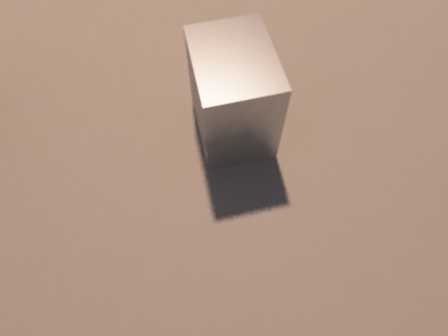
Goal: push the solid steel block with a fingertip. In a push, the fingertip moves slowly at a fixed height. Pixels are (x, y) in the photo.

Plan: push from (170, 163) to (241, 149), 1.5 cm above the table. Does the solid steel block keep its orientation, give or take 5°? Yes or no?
No
